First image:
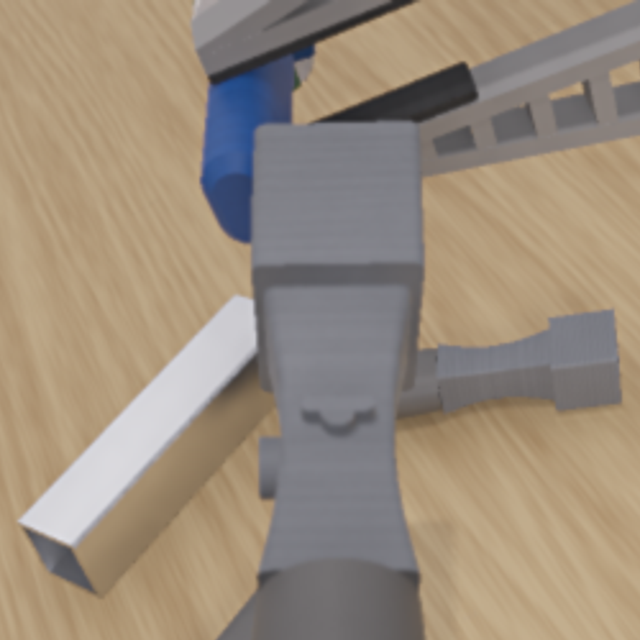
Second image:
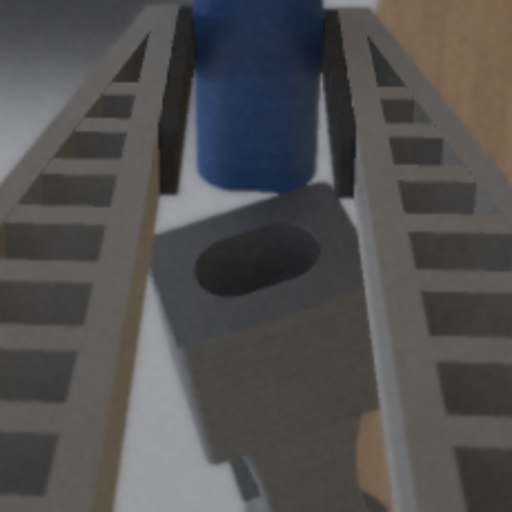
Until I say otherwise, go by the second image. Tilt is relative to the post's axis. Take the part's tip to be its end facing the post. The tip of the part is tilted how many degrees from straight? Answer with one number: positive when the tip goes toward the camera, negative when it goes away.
+3°

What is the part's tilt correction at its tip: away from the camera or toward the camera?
The tip needs 3° away from the camera.

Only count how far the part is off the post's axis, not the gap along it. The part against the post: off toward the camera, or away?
toward the camera

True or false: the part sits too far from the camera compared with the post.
False

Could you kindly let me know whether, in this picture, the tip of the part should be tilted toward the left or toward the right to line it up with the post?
The tip should be tilted toward the right.

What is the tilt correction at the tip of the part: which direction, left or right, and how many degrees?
Right, 9°
